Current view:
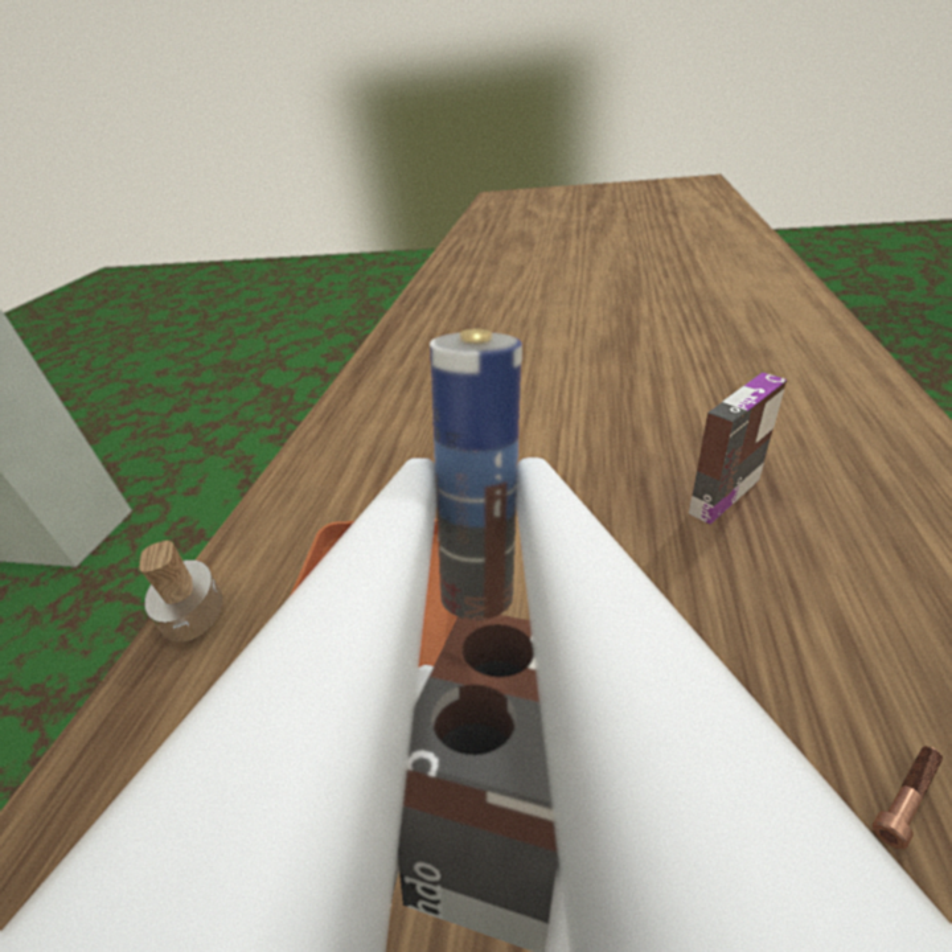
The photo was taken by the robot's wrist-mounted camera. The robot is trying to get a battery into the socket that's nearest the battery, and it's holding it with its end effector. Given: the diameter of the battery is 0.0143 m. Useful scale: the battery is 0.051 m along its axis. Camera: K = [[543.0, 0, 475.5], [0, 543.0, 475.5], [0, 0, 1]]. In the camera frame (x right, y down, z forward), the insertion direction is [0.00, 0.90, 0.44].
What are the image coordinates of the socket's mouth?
(498, 649)
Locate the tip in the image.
(476, 597)
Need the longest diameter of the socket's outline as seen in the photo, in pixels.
73
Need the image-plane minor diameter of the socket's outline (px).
53
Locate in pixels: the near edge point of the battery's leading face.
(475, 621)
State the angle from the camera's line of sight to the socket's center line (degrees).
46
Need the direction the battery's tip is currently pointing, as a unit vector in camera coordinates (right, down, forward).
[0.00, 0.90, 0.44]
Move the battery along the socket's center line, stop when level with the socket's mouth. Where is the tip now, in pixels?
(476, 646)
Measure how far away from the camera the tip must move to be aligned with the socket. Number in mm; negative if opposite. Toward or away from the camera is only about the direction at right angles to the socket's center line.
-0.8
